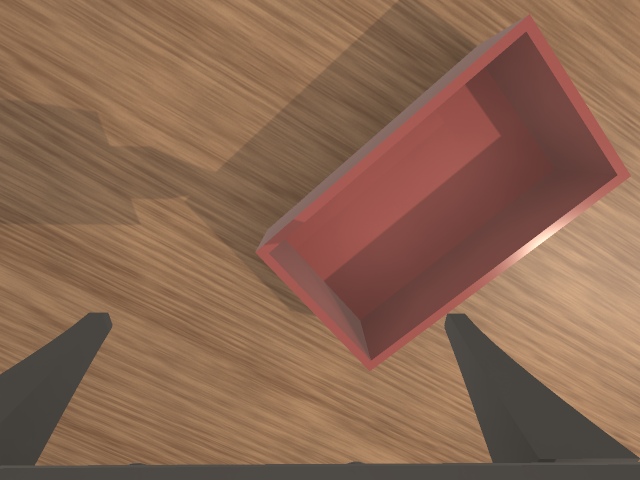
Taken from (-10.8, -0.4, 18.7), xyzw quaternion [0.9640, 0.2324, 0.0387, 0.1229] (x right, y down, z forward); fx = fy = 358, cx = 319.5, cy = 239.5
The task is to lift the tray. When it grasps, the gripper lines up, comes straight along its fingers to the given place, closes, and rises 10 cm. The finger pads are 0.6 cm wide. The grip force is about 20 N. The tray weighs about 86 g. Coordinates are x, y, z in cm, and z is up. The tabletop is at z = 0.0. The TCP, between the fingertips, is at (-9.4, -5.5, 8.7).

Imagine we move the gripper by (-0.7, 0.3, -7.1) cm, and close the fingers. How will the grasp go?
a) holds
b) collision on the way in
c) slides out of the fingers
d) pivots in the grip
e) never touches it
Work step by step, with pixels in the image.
Open fingertips: (178, 238) and (385, 240)
Their height above the table: 1.6 cm
Way in: clear.
The fingers overlap it by 2.8 cm from their tips.
Width at the pads: 1.8 cm
Once gripped, the pads press on it head-on.
Weight: about 86 g
Center of mass: (421, 204)
The pads can hold that.
Answer: a

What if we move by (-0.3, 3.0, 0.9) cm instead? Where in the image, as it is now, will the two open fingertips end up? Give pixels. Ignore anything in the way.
(118, 236) and (509, 239)

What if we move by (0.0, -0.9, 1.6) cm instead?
(64, 374) and (450, 374)

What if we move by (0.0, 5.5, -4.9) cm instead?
(222, 150) and (474, 153)

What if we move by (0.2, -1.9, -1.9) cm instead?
(128, 339) and (405, 339)

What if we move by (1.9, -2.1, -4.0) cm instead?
(187, 334) and (423, 334)

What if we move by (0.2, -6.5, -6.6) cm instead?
(144, 361) and (339, 361)

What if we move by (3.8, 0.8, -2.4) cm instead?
(251, 312) and (519, 313)

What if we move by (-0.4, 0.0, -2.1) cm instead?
(131, 285) and (414, 287)
